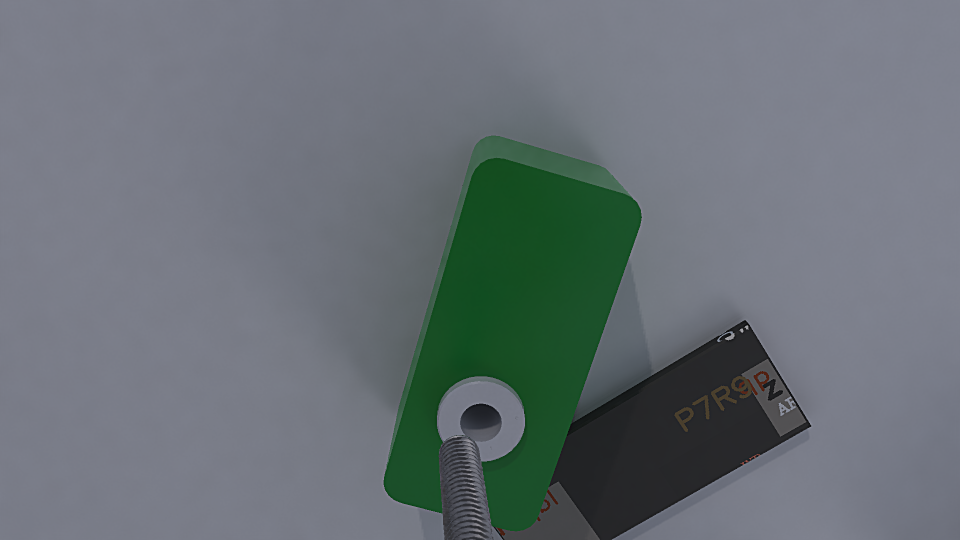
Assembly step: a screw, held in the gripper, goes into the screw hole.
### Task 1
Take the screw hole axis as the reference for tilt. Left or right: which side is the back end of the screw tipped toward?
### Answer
Right
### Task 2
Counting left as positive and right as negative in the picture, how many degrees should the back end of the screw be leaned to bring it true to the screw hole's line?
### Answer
4°
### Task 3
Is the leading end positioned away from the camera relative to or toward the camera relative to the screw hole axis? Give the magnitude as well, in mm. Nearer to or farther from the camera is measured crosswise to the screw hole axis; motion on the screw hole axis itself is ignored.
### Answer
toward, 3.4 mm
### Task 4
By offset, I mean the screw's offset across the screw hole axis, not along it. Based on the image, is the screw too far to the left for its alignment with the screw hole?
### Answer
Yes
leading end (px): [458, 452]
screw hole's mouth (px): [480, 422]
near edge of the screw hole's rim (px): [481, 403]
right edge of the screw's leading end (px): [478, 451]
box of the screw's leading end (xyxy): [439, 434, 478, 470]
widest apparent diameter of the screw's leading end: 40 px
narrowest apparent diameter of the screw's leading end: 35 px
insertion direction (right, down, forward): [0.00, -0.27, 0.96]
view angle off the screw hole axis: 26°
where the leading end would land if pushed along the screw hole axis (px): [460, 407]
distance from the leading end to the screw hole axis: 5.6 mm
